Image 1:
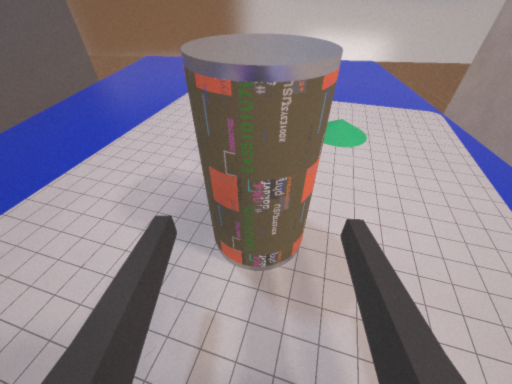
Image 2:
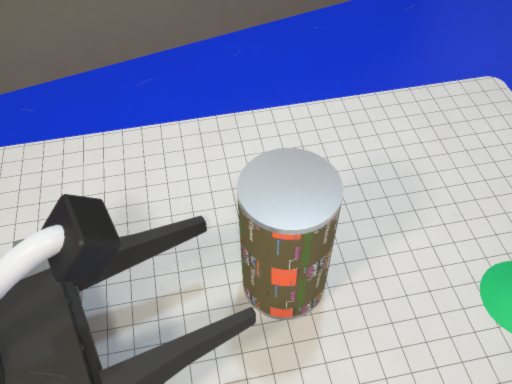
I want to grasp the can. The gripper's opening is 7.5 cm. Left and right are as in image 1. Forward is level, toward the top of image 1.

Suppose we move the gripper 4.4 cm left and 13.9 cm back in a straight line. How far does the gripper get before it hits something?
All the way
